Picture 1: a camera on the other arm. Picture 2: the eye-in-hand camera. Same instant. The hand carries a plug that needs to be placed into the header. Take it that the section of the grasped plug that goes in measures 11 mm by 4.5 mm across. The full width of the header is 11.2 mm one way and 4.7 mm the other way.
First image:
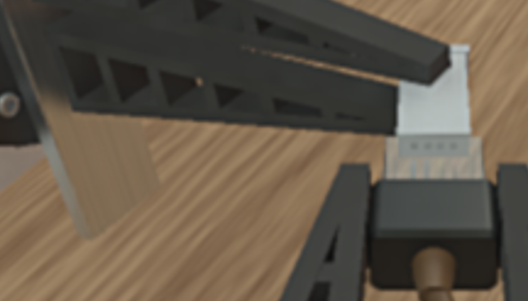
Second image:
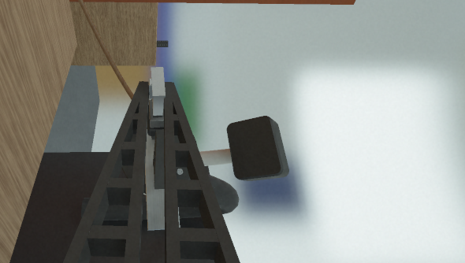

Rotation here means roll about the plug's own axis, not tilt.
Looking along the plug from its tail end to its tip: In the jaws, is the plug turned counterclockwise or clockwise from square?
Counterclockwise

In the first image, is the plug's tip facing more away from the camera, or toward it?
Toward

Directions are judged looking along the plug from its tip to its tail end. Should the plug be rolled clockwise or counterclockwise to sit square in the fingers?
Counterclockwise

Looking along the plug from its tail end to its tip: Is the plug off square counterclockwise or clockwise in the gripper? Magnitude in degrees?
Counterclockwise, 5°

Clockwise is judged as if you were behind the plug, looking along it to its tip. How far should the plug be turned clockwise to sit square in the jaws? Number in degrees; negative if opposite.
5
